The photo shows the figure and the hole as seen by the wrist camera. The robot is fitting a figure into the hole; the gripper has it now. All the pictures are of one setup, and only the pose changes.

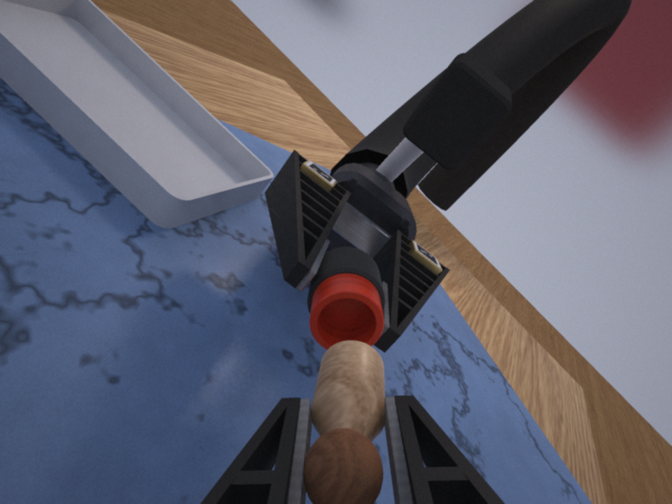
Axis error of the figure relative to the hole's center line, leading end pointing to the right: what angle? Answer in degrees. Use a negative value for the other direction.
5
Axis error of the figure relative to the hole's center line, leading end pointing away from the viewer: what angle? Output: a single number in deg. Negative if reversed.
3
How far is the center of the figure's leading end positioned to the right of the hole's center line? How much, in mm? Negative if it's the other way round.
1.1
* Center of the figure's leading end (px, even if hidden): [352, 366]
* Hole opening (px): [346, 324]
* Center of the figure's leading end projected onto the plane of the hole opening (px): [351, 341]

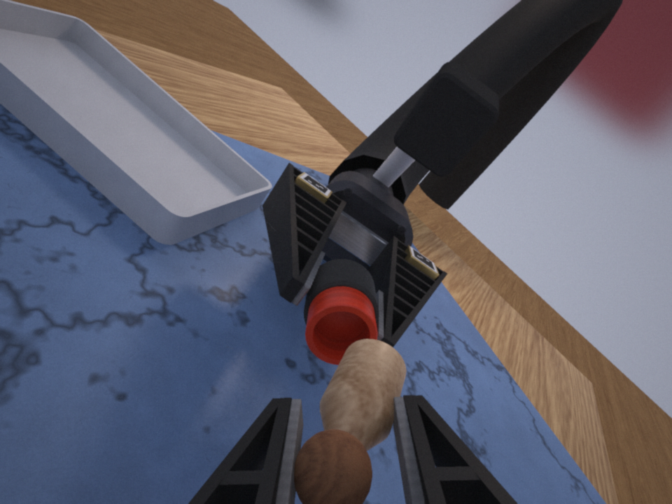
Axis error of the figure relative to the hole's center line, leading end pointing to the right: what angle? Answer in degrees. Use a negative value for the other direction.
19
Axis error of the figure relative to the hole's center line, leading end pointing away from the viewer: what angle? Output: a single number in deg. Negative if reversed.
0
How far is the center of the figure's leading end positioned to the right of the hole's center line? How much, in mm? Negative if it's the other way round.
8.6
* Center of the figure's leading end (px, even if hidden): [374, 364]
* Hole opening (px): [341, 336]
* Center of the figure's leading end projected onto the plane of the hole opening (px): [370, 333]

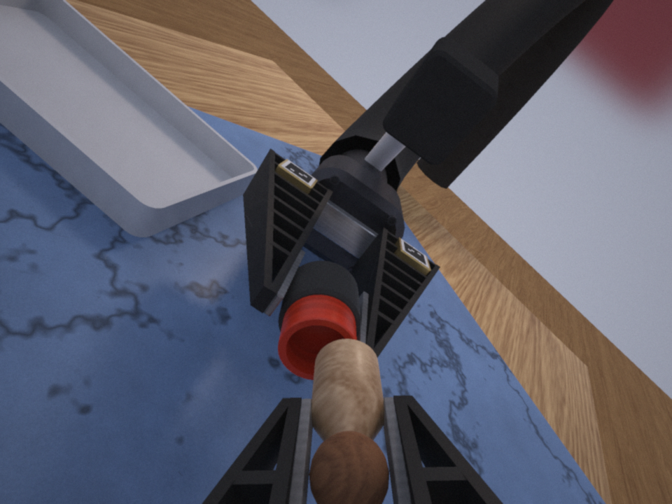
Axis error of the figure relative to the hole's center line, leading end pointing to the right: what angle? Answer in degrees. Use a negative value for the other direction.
0
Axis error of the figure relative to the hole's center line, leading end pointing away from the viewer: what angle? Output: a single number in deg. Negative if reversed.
4
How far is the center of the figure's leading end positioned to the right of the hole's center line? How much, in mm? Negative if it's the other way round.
7.7
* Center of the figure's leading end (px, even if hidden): [346, 364]
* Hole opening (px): [317, 351]
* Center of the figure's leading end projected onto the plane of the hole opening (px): [346, 356]

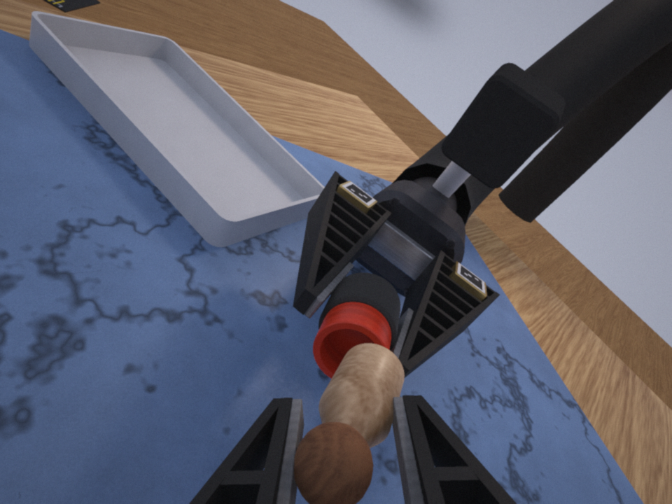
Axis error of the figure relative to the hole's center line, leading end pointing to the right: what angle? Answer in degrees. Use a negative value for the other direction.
7
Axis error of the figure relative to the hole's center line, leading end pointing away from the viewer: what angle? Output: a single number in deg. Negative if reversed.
3
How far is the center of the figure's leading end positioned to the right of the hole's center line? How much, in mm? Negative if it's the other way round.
7.2
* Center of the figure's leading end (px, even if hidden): [373, 370]
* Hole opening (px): [349, 355]
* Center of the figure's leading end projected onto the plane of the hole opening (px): [375, 357]

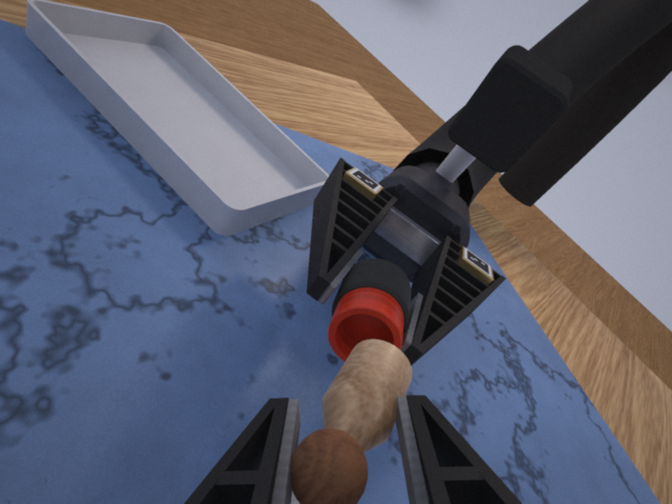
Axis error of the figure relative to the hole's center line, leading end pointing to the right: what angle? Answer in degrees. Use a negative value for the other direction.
12
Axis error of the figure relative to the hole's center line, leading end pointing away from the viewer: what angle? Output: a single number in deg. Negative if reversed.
-3
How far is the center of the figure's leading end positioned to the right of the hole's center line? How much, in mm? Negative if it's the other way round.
5.8
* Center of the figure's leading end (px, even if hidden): [381, 365]
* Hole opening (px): [364, 339]
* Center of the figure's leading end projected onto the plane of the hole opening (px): [384, 342]

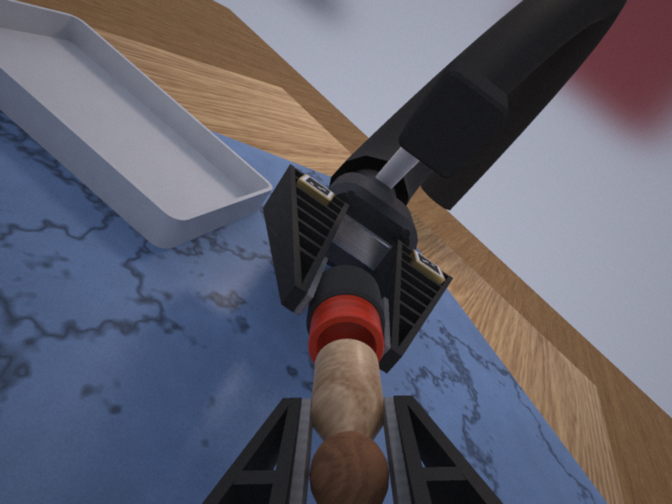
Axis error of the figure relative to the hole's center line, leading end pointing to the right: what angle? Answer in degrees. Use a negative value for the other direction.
0
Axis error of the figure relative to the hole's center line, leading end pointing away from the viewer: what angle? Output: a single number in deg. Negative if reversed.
0
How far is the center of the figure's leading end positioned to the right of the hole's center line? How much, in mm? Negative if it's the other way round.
0.0
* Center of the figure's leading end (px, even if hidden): [346, 364]
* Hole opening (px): [346, 347]
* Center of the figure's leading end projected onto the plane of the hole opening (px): [346, 347]

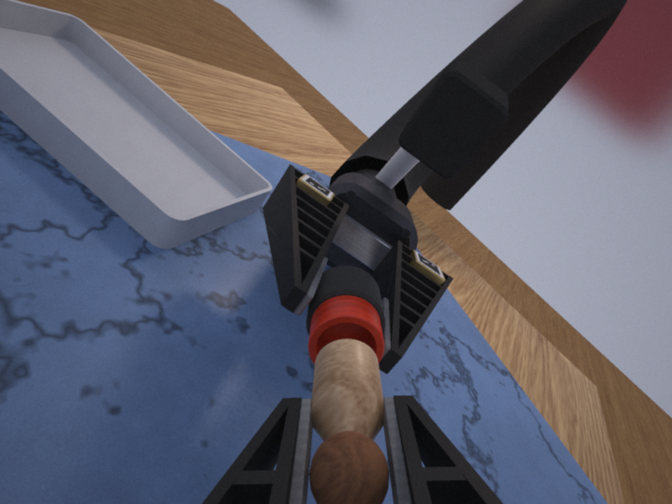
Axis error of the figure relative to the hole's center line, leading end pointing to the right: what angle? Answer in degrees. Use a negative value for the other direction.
0
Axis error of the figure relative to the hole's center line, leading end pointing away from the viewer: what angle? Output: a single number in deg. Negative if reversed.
0
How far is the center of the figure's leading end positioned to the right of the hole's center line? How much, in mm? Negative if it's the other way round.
0.0
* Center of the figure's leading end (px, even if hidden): [346, 364]
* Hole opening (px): [346, 348]
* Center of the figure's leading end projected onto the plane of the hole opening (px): [346, 348]

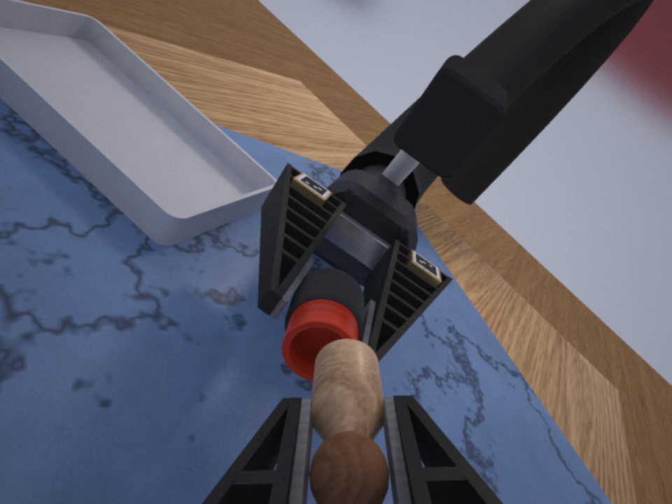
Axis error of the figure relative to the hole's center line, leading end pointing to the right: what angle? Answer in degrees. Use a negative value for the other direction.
-4
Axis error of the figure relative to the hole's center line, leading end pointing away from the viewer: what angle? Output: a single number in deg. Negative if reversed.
2
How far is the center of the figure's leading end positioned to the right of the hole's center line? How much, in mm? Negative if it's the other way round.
7.7
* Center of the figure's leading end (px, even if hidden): [346, 364]
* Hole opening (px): [319, 353]
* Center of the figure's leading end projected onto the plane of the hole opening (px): [347, 350]
